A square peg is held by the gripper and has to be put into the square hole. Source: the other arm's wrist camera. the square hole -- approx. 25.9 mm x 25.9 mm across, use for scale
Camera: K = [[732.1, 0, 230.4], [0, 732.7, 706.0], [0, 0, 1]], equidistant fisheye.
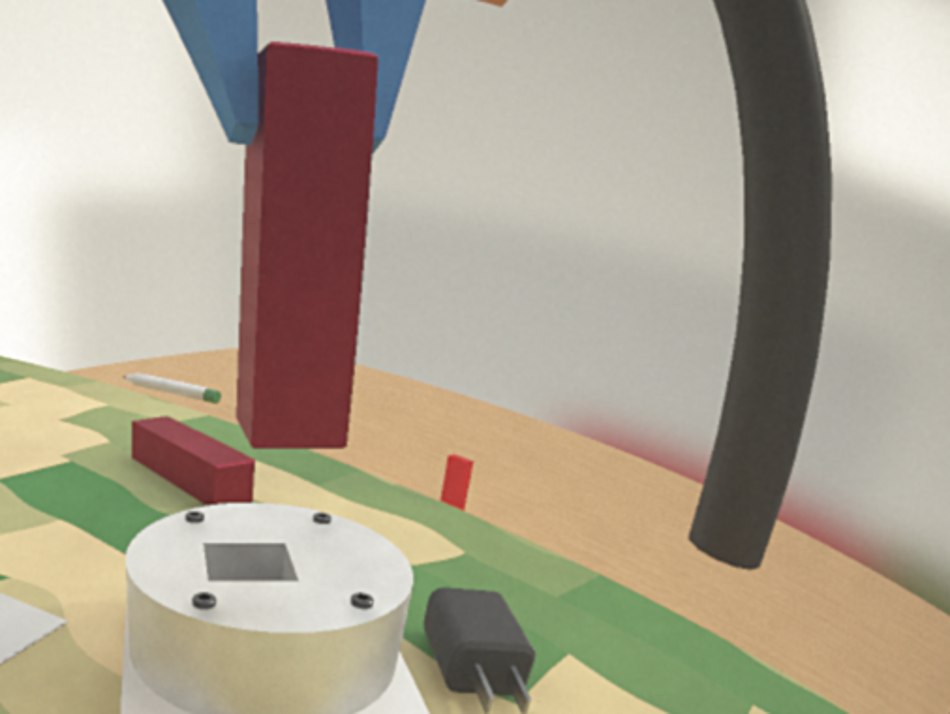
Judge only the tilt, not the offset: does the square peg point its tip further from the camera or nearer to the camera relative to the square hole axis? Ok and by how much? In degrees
2.0 degrees further
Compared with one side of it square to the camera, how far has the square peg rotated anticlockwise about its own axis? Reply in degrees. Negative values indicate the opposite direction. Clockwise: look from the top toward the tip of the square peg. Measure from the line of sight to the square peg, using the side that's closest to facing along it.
13.5
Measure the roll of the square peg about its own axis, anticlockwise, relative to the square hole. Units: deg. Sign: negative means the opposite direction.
3.4
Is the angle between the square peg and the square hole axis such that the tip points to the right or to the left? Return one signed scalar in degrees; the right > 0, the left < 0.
0.6
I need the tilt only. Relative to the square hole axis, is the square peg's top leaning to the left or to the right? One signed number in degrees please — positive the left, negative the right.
0.6
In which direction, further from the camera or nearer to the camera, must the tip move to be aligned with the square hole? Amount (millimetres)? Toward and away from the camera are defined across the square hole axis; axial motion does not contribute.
16 mm further
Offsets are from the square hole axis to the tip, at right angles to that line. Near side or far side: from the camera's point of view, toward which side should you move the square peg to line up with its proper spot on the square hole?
Far side
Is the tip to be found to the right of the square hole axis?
yes
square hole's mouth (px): (249, 561)
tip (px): (288, 434)
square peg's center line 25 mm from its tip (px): (295, 338)
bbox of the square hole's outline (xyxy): [202, 542, 299, 581]
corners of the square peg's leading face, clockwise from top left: (240, 422), (319, 422), (341, 449), (254, 449)
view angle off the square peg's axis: 71.9 degrees
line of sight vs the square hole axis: 63.8 degrees
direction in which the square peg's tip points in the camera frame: [-0.03, 0.77, 0.64]
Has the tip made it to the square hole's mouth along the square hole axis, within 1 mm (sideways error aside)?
no
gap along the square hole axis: 45 mm
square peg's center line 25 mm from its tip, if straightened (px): (296, 337)
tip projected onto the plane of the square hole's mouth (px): (276, 589)
